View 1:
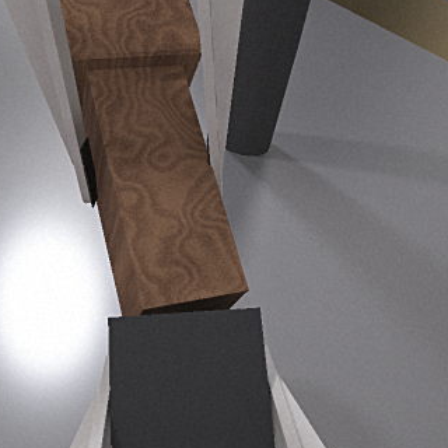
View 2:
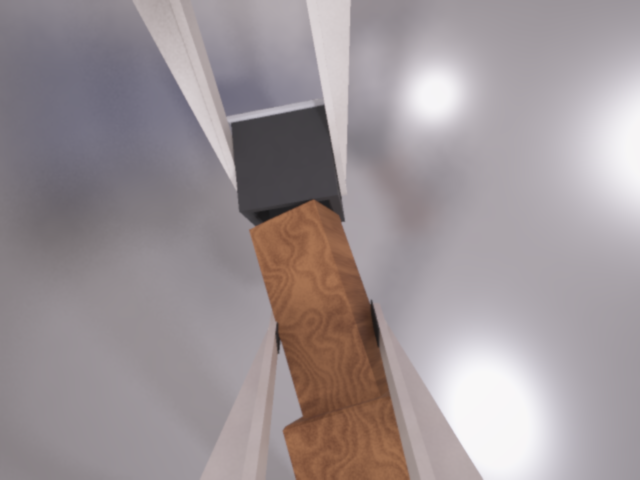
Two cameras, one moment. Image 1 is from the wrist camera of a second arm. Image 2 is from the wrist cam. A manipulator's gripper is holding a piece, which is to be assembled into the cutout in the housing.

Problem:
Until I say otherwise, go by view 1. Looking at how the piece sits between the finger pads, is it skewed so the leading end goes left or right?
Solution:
Right
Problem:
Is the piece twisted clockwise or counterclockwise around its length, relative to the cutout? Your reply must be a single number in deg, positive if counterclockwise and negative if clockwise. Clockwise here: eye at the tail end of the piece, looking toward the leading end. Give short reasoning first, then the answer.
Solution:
Across its leading end, its midline runs from (134, 324) to (232, 306)
Matched to the cutout, that would run from (133, 327) to (234, 302)
So it's rolled about 14° counterclockwise
Final answer: +14
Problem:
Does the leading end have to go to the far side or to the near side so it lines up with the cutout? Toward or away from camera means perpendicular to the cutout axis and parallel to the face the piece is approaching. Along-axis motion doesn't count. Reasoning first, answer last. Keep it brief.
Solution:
View 1: leading end at (184, 315), cutout at (185, 329)
View 2: leading end at (296, 222), cutout at (297, 217)
Let g be the gap along the axis, d the offset away from view 1's camera, and s the offset to the right in view 1
s ≈ 0.1 mm
In view 1 it looks 4.2 mm out along the axis: 0.98 g - 0.22 d = 4.2
In view 2 it looks 2.2 mm out along the axis: 0.96 g + 0.29 d + 0.04 s = 2.2
Solving: g = 3.4 mm, d = -3.8 mm
Final answer: Far side
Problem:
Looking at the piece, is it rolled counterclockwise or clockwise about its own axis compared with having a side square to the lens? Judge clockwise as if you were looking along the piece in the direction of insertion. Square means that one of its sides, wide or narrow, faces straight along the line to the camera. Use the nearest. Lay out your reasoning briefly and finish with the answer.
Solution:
Across its leading end, its midline runs from (134, 324) to (232, 306)
Square to the camera, that would run from (134, 328) to (234, 302)
So it's rolled about 17° counterclockwise
Final answer: Counterclockwise
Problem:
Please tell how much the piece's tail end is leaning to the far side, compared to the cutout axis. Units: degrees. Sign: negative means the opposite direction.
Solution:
-1
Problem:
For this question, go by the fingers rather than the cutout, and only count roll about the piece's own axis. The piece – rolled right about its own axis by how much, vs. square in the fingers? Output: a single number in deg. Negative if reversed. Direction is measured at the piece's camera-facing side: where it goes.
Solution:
+21
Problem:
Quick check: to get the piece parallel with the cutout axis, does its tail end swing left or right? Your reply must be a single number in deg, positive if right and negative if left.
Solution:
+10
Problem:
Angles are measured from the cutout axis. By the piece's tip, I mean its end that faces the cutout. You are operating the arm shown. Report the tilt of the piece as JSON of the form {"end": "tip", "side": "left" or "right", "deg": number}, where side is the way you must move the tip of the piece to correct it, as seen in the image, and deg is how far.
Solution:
{"end": "tip", "side": "left", "deg": 10}
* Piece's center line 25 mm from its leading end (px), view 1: (165, 240)
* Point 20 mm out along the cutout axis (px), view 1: (181, 267)
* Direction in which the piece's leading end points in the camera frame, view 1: [0.24, 0.92, -0.30]
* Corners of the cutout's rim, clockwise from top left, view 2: (252, 212), (328, 200), (335, 220), (271, 231)
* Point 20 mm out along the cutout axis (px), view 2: (302, 259)
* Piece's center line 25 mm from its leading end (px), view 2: (313, 274)
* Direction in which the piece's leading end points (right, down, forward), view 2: [-0.31, -0.91, 0.27]
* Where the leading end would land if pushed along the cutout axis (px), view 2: (295, 214)
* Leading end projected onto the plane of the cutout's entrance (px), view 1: (185, 326)
